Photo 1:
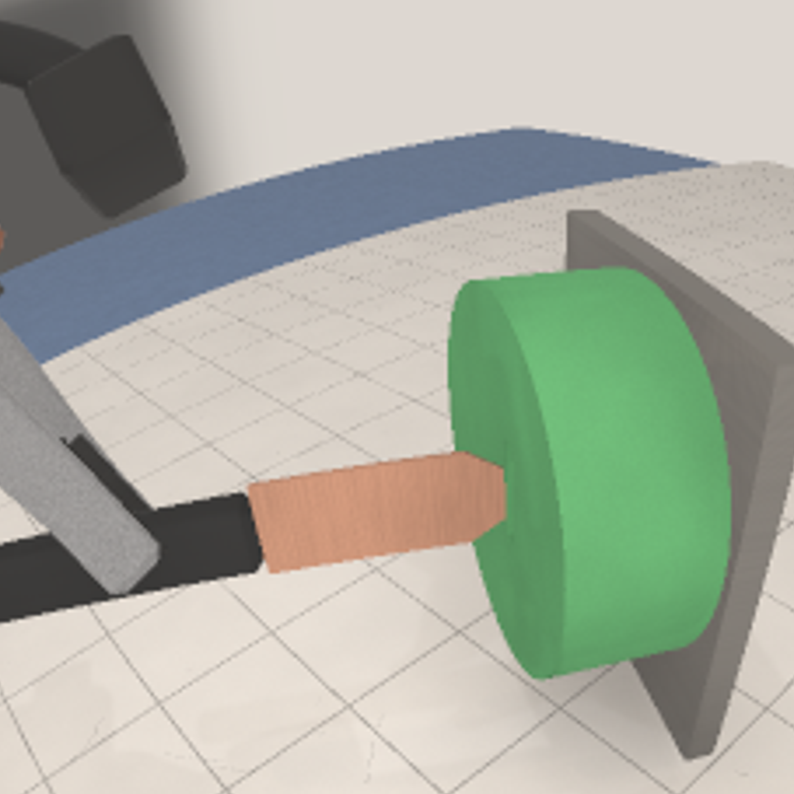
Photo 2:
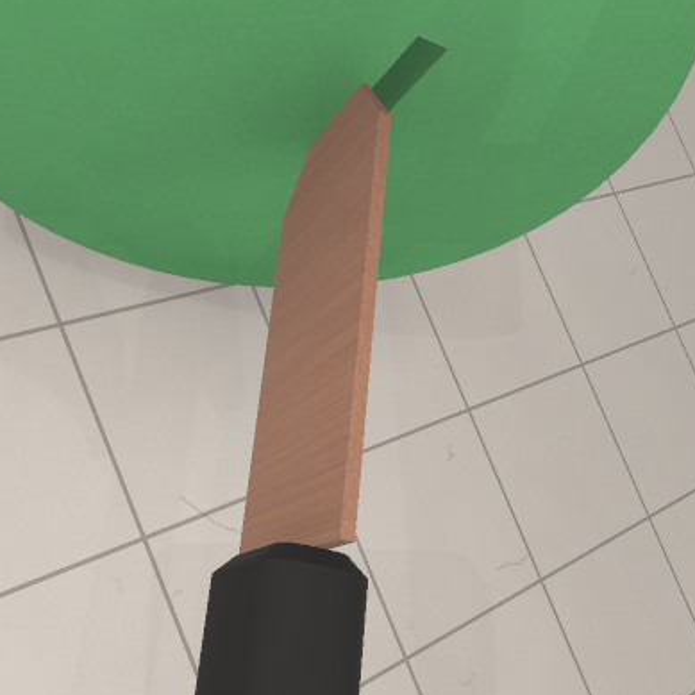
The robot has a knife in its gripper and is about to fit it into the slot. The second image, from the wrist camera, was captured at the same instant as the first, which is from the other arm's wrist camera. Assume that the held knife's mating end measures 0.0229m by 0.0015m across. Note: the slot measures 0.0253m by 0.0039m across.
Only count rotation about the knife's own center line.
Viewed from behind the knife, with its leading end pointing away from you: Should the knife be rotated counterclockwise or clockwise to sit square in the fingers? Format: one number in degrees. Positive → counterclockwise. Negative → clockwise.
+24
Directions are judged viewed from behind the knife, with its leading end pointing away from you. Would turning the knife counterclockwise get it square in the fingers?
yes
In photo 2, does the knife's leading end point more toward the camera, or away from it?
away
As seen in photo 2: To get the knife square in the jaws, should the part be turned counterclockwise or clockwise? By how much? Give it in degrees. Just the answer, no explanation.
24° counterclockwise
